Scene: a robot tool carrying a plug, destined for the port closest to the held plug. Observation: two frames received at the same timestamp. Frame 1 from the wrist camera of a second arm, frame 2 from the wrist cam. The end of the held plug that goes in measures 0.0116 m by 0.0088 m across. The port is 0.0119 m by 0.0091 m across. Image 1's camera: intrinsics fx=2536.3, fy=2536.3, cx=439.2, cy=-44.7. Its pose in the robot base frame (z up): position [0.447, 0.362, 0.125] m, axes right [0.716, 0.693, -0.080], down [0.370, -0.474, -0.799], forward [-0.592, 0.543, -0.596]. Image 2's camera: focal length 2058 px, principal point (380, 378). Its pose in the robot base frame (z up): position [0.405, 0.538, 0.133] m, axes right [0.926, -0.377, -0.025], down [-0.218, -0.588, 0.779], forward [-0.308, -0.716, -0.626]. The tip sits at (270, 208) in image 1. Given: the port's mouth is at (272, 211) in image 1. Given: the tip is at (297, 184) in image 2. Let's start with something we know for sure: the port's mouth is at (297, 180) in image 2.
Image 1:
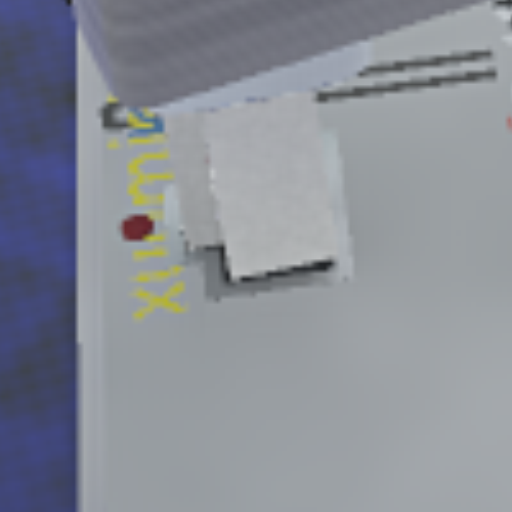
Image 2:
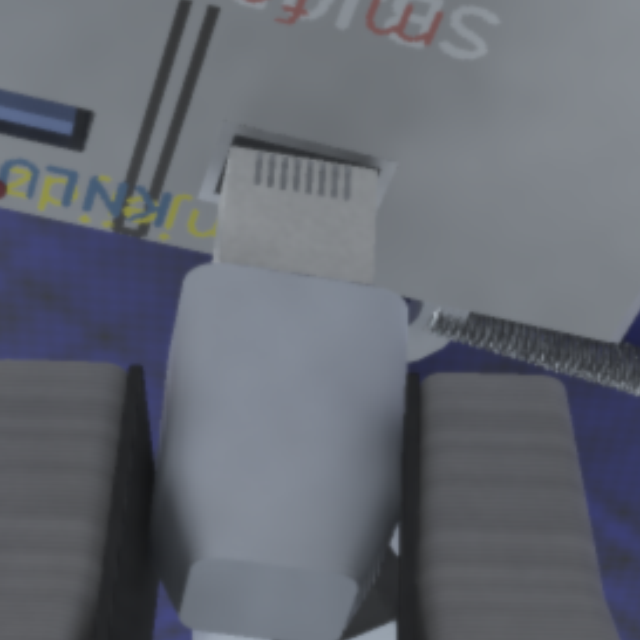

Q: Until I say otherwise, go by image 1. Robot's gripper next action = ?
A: Roll the plug 5° clockwise, as seen from its tail end. Then slide it straight in.
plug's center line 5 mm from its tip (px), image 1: (260, 148)
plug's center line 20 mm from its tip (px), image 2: (283, 382)
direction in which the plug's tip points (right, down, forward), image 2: [0.03, -0.78, 0.62]
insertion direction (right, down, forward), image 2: [0.02, -0.78, 0.63]
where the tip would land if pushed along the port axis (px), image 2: (297, 181)
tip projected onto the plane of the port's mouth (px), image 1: (271, 212)
